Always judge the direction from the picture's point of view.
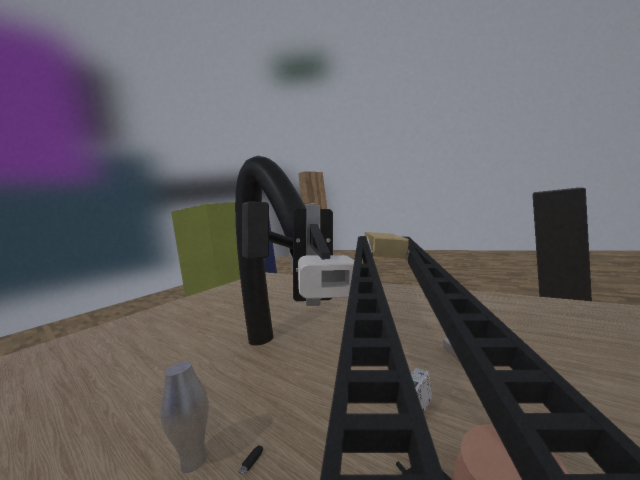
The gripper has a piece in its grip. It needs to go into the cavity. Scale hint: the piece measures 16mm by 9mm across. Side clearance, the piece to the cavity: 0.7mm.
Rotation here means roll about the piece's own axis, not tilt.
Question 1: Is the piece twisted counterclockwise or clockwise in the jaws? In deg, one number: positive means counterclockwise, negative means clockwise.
-4
